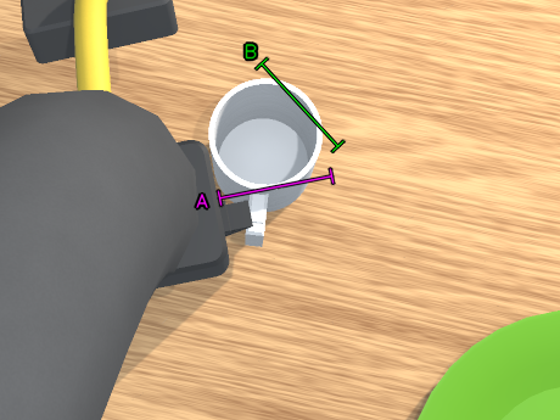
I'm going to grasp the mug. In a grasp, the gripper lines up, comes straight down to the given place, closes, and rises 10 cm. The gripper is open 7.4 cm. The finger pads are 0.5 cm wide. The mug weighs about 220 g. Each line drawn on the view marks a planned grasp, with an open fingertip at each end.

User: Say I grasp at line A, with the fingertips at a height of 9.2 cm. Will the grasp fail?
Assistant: Yes
